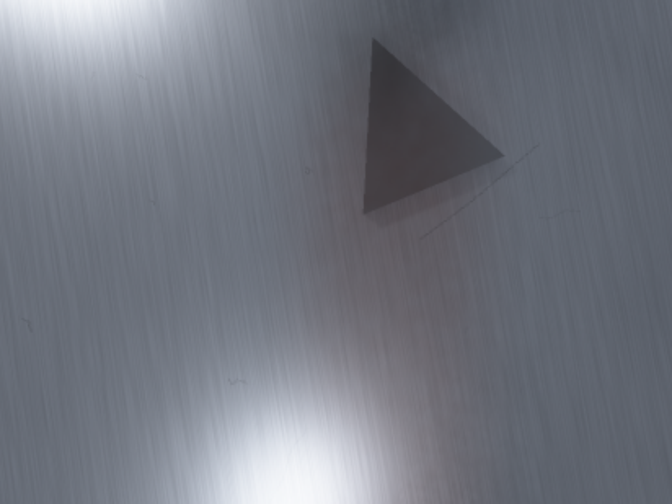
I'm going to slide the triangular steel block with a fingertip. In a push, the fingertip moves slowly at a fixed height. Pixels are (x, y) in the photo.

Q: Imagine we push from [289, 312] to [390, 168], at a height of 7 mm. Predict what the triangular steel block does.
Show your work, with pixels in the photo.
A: In the photo, it goes mostly up.
The center of mass is at [413, 136].
The push's line passes through the center of mass.
Pushing up, through the center of mass, slides it with almost no turn.
Answer: It slides along with almost no turn.
